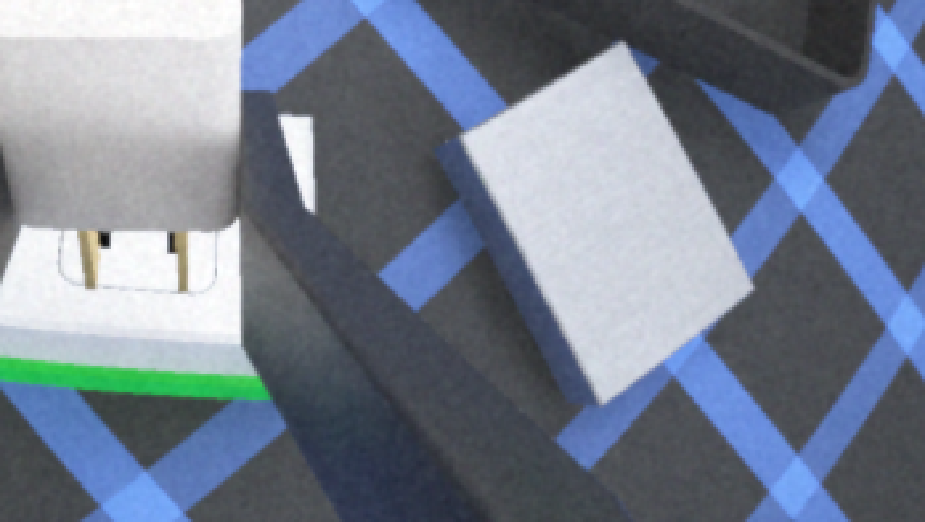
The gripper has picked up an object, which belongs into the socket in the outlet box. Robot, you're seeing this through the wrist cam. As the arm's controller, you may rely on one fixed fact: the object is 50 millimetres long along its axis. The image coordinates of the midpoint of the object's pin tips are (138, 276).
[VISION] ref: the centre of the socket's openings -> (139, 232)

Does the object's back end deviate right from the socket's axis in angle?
no

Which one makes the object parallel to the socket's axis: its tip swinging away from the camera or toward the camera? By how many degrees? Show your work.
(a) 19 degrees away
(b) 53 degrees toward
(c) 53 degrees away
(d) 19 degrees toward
If it were straight, the object would be seen about 21° from end-on
It's seen about 40° from end-on
Its back end leans 40 - 21 = 19° away from the camera, so its tip points toward the camera
Answer: a

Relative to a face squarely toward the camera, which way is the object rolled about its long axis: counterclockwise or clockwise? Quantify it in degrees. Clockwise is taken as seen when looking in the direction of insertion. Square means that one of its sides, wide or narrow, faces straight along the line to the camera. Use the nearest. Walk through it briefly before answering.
Across its tip, its midline runs from (88, 274) to (189, 276)
Square to the camera, that would run from (87, 280) to (189, 271)
So it's rolled about 8° clockwise
Answer: 8 degrees clockwise

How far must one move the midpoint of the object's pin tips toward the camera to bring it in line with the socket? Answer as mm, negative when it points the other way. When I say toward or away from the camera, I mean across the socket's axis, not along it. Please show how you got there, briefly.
Tip at (138, 276), socket at (139, 232)
Gap along the axis ≈ 32.3 mm
Pushed straight in, it lands at (130, 341)
Its miss has a component of 109.8 px toward the camera
Scale that way ≈ 5.33 px/mm
Offset = 109.8 / 5.33 = 20.6 mm
Answer: -20.6
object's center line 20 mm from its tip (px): (129, 174)
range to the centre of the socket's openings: 17.6 cm
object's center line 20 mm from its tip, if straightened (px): (146, 219)
